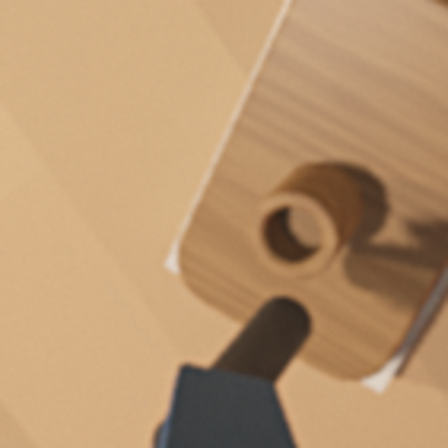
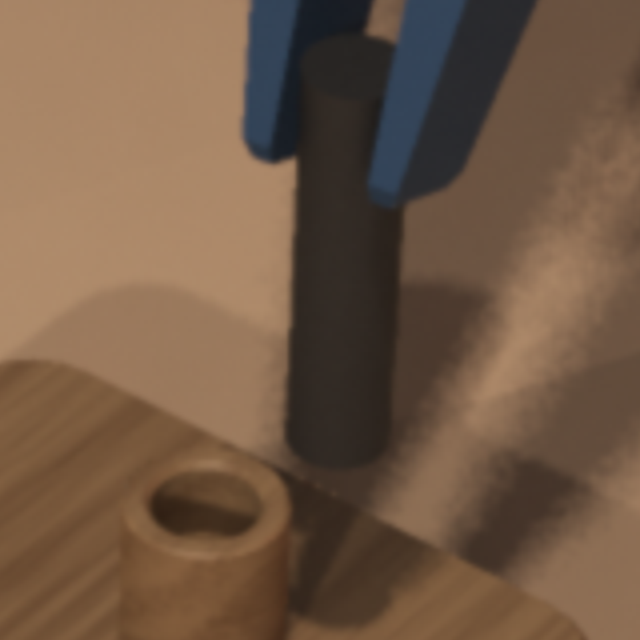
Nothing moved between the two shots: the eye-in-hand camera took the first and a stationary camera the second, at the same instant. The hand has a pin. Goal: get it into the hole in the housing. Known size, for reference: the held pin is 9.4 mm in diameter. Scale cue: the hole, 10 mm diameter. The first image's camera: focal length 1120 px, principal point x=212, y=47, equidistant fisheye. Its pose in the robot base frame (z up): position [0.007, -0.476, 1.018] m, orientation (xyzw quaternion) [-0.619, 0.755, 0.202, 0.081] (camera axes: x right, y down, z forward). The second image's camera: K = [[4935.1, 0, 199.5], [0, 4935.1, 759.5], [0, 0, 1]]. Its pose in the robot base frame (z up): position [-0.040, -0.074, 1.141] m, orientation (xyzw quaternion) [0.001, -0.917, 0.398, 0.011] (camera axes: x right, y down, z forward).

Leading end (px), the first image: x=285, y=322
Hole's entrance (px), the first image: x=291, y=236
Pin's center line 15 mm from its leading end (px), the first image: x=251, y=364
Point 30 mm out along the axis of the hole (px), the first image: x=224, y=313
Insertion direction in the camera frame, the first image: [0.37, -0.20, 0.91]
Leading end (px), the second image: x=337, y=435
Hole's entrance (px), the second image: x=206, y=500
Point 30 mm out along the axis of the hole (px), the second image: x=213, y=229
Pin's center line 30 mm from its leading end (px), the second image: x=352, y=159
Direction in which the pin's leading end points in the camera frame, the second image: [-0.02, 0.72, 0.69]
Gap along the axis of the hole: 8.3 mm
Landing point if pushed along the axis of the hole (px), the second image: x=333, y=507
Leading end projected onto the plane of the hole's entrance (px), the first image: x=301, y=300

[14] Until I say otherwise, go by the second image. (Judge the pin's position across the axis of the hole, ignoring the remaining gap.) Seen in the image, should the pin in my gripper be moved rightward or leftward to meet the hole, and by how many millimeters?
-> Leftward, 11.4 mm

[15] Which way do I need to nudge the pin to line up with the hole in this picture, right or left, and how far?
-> Left, 11.4 mm

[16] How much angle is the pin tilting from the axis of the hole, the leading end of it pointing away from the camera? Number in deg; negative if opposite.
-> 1
